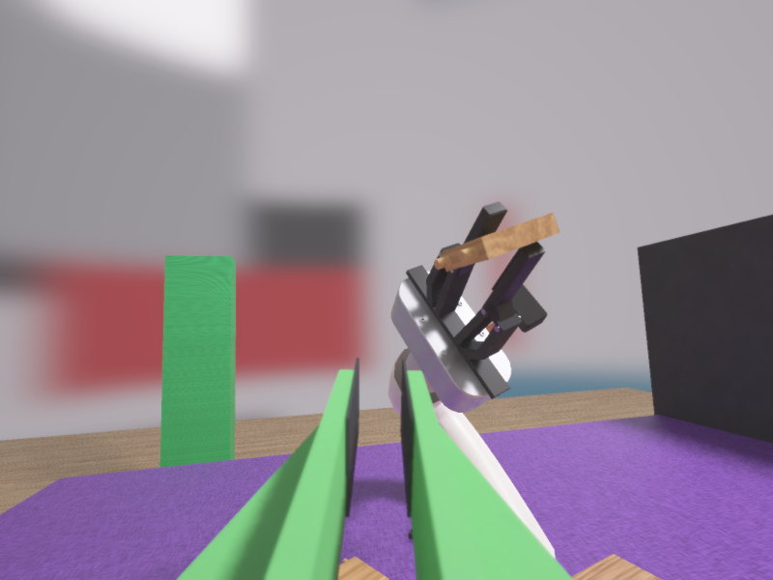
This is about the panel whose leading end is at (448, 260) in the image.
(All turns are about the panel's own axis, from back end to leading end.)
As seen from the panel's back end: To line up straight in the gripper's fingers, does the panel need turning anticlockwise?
no
